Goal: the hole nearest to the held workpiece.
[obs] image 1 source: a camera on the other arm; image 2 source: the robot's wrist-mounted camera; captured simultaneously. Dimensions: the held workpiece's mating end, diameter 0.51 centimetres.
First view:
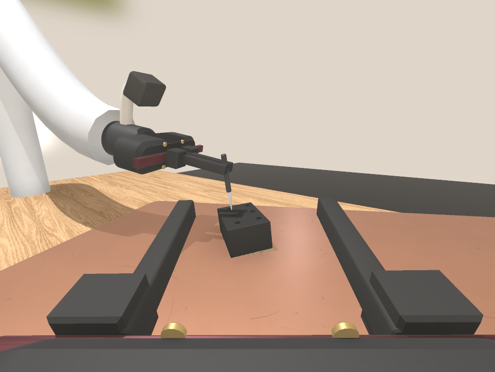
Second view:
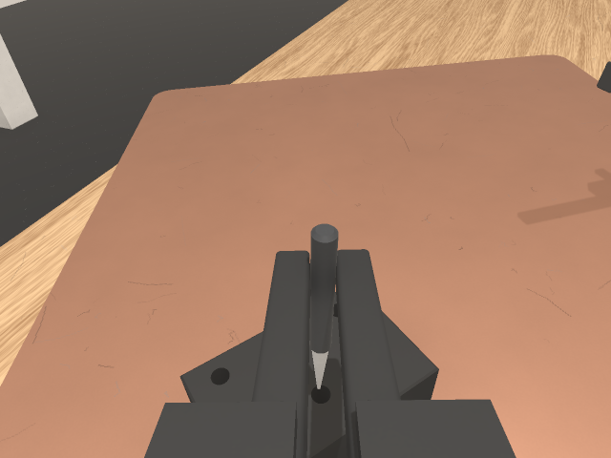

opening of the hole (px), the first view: (233, 215)
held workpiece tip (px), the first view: (231, 209)
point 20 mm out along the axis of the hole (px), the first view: (231, 199)
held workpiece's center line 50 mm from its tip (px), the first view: (225, 168)
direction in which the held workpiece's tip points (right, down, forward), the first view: [0.12, 0.95, 0.28]
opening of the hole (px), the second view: (320, 394)
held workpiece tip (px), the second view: (318, 387)
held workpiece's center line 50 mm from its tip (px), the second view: (322, 280)
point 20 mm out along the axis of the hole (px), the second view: (319, 359)
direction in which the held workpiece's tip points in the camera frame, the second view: [0.00, 0.75, 0.66]
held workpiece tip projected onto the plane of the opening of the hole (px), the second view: (319, 398)
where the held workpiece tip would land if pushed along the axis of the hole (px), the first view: (232, 214)

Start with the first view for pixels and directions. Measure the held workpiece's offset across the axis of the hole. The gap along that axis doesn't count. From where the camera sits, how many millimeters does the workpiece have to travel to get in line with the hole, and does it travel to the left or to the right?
1.0 mm, to the right

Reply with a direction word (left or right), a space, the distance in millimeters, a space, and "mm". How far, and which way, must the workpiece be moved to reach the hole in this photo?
right 1.0 mm

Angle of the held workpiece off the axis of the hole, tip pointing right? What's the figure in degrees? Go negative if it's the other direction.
+0.9

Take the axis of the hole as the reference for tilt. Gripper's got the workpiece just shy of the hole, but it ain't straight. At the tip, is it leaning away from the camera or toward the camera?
Away

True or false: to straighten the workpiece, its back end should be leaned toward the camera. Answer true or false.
false

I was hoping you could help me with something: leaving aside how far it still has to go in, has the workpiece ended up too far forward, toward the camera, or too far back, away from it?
back
